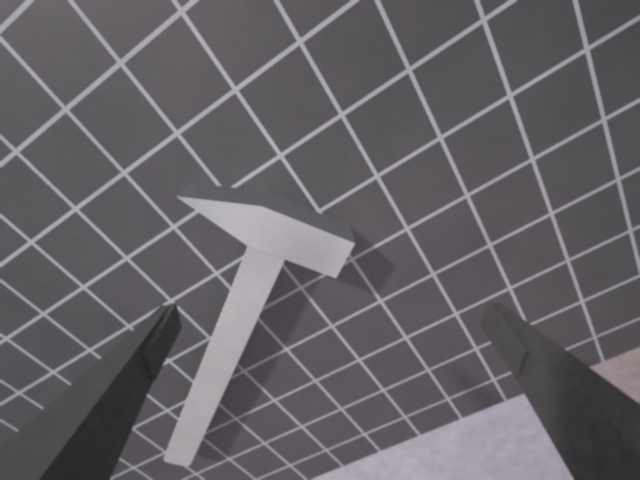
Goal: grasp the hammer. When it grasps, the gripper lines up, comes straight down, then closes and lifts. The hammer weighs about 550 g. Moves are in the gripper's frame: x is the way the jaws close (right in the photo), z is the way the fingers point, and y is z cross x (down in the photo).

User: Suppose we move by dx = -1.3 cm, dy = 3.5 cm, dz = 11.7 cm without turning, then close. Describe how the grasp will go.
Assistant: It's held firmly, and lifts cleanly.

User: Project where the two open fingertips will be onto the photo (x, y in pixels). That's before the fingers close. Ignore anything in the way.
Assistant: (230, 244) and (374, 244)

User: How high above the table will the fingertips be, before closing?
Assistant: 0.7 cm
